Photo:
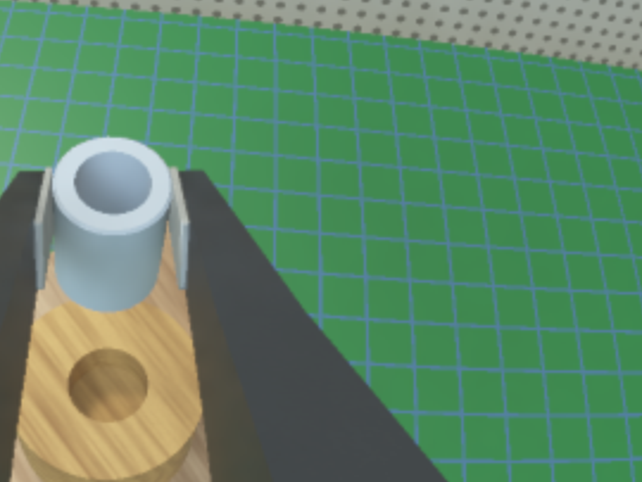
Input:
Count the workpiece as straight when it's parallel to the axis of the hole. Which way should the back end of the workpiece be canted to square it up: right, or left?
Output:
It should be canted left.
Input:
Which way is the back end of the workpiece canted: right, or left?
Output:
It's canted right.
